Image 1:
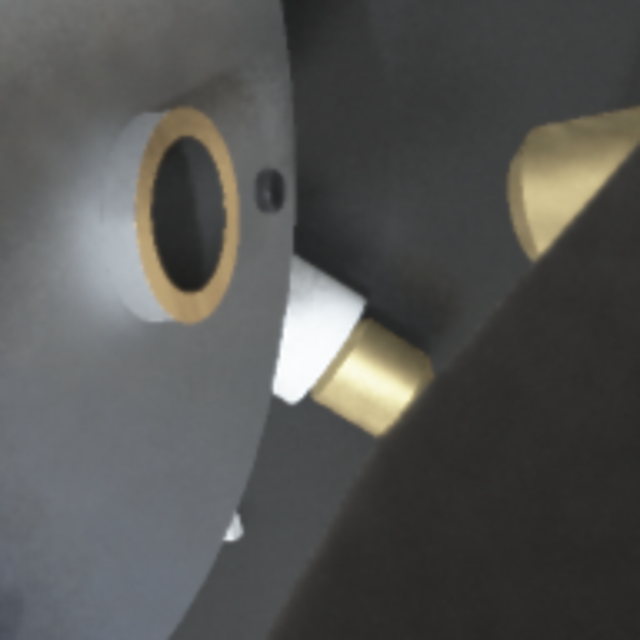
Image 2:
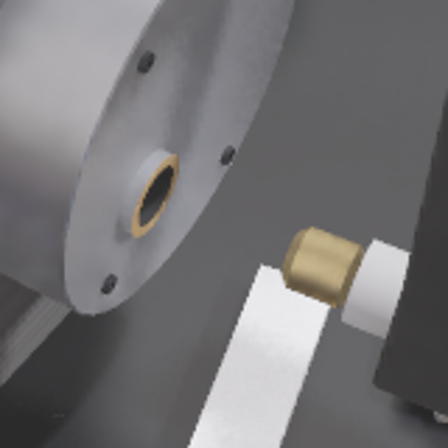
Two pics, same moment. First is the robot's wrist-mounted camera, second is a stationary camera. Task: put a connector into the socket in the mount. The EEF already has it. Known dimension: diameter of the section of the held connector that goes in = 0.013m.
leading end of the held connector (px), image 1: (529, 208)
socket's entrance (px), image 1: (189, 214)
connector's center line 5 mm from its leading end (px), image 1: (587, 196)
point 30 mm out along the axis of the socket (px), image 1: (536, 194)
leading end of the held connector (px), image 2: (289, 254)
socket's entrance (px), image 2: (155, 196)
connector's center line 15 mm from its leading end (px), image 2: (363, 282)
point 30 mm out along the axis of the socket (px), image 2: (288, 261)
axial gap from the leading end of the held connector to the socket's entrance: 29.9 mm
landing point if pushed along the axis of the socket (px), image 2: (157, 188)
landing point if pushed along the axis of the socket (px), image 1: (180, 228)
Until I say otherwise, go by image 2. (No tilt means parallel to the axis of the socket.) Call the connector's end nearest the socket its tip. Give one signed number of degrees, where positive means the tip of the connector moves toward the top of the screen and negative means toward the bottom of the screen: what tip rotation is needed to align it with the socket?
5
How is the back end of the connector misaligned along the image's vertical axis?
Tilted up
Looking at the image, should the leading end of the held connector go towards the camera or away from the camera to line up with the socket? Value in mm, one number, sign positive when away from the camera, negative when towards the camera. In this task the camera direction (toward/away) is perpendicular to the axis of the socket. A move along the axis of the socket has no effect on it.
1.5
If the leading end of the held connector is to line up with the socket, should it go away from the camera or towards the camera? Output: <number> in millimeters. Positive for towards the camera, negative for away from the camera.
-1.5
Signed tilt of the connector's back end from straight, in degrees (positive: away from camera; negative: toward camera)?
+7°
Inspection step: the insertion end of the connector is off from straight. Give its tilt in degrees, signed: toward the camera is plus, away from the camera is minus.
7°
